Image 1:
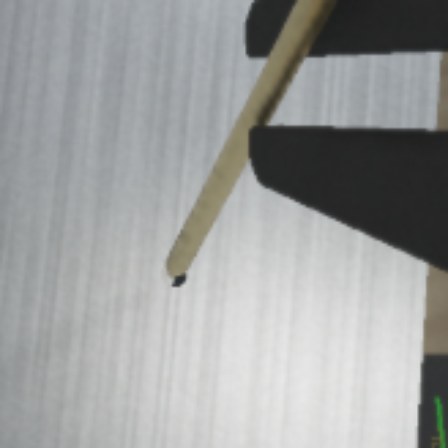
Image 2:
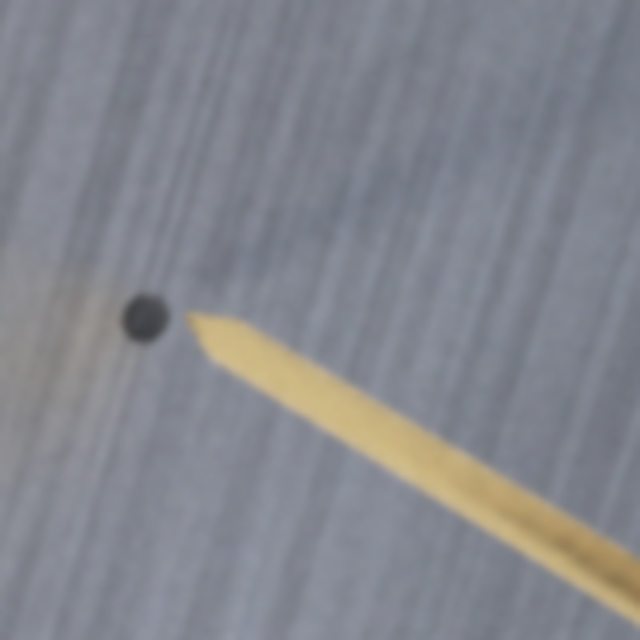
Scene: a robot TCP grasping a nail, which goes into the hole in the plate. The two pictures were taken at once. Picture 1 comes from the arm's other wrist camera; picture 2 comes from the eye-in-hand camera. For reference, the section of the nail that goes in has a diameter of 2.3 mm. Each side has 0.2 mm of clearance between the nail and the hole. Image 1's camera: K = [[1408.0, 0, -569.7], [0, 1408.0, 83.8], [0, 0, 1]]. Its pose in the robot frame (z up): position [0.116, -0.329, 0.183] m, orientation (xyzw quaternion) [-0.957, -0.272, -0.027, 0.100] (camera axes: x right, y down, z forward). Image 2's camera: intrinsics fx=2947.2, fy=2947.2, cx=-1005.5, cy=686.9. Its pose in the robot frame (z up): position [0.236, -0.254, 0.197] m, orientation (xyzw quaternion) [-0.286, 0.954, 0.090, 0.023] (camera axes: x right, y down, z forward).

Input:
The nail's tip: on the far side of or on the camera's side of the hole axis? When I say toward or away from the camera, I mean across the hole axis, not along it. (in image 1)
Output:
camera's side
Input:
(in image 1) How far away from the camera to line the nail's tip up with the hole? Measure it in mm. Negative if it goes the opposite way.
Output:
1.2
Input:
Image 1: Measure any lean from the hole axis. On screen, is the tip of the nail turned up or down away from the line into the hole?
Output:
down
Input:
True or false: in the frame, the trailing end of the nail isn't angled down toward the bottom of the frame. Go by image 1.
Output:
True
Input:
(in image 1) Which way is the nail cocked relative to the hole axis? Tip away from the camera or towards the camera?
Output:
away
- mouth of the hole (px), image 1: [173, 275]
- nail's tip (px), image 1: [170, 276]
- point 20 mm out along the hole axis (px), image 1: [258, 256]
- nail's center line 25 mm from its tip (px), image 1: [222, 178]
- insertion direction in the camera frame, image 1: [0.11, 0.22, 0.97]
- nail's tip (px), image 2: [187, 315]
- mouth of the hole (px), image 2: [145, 318]
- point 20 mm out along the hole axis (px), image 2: [365, 356]
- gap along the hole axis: 2.0 mm
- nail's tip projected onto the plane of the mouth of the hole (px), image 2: [167, 312]
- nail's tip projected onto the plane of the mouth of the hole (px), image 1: [163, 278]
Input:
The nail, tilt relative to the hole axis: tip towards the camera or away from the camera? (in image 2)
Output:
towards
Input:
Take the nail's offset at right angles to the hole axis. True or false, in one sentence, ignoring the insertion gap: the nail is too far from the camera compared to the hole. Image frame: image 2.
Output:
True, it is too far from the camera.
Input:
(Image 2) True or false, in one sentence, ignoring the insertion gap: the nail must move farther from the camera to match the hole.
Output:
False, it must not move farther from the camera.
